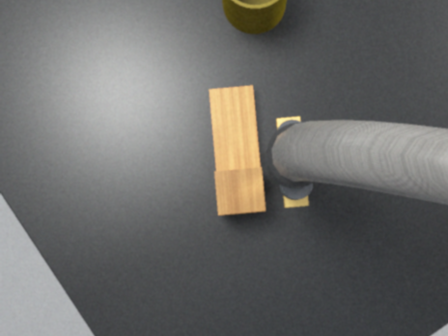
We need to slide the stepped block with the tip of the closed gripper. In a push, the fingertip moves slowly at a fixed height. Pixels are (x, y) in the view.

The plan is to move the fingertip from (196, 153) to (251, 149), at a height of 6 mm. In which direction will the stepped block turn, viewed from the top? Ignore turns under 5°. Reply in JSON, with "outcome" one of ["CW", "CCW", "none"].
{"outcome": "CW"}
